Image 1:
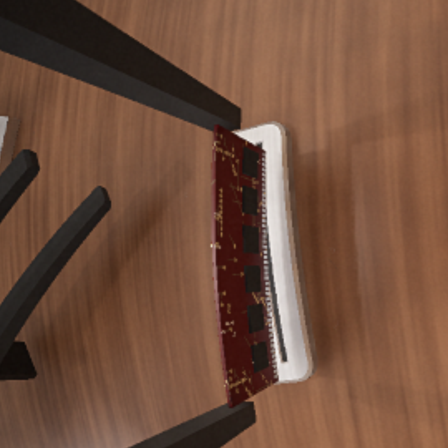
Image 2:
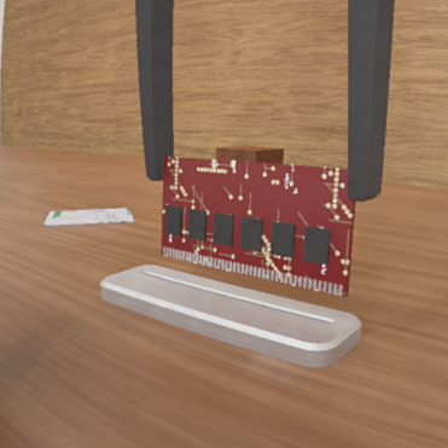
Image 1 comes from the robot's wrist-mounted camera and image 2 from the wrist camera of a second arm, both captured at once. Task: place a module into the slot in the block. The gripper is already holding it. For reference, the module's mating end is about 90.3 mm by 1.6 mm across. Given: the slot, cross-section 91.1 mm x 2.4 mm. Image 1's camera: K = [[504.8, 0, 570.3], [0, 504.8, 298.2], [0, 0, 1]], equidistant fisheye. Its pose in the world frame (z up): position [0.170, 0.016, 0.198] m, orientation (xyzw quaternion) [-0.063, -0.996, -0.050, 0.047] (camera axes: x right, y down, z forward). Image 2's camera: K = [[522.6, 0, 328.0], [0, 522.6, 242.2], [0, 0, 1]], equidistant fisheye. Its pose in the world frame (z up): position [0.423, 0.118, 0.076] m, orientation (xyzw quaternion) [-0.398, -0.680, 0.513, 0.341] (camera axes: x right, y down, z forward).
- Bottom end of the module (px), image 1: (266, 265)
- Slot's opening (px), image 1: (267, 251)
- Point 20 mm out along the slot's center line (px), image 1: (242, 252)
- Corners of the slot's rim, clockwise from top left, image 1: (256, 146), (261, 145), (286, 358), (281, 359)
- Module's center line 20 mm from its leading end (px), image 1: (244, 265)
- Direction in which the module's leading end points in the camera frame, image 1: [-0.18, -0.06, 0.98]
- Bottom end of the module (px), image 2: (241, 273)
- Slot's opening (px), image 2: (224, 294)
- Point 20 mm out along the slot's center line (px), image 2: (224, 243)
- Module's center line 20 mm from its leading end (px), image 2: (244, 221)
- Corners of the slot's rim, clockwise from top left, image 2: (142, 273), (146, 271), (328, 319), (325, 321)
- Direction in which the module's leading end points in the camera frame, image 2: [-0.07, 0.98, 0.16]
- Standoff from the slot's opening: 8.5 mm
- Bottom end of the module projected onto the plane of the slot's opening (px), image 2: (241, 295)
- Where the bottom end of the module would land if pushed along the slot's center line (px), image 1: (275, 264)
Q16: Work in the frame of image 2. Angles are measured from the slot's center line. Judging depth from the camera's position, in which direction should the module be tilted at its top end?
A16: Toward the camera's position
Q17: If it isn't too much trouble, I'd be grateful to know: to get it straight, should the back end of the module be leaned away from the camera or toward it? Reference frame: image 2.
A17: Toward
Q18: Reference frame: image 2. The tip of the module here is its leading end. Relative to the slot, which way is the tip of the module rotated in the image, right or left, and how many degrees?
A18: Left, 2 degrees
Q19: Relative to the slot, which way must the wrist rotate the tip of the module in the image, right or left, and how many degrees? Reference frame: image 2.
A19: Right, 2 degrees
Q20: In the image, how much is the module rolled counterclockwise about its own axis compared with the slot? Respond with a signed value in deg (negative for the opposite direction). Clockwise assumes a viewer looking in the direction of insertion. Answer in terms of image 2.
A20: -4
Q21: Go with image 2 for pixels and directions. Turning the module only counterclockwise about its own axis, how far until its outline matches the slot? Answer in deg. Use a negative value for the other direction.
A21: 4
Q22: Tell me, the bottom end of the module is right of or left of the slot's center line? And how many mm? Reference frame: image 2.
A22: 6.8 mm right
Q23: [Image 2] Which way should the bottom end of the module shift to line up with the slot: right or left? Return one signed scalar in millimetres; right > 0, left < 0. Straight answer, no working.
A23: -6.8
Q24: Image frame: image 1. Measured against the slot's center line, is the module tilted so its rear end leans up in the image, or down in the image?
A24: Up
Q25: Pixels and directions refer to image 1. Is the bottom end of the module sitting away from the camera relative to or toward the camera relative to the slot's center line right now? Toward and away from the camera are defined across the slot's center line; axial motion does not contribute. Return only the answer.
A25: Toward
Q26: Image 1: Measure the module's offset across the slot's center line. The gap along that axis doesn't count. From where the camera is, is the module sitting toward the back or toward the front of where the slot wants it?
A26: front
